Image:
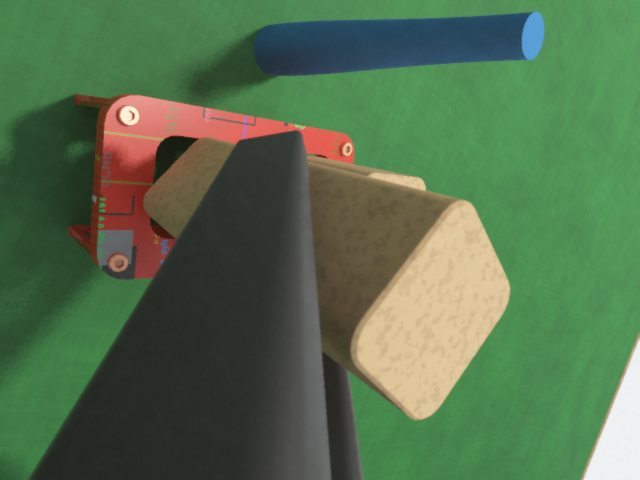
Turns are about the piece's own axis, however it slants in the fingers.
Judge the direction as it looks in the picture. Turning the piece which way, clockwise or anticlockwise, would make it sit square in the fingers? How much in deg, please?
18.8° clockwise
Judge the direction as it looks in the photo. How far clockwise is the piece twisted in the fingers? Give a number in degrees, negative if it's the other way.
-18.8
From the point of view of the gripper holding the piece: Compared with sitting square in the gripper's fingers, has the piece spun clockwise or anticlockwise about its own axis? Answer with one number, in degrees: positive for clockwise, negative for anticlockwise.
-18.8
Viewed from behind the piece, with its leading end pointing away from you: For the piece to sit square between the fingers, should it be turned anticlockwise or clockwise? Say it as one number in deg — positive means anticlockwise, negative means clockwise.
-18.8
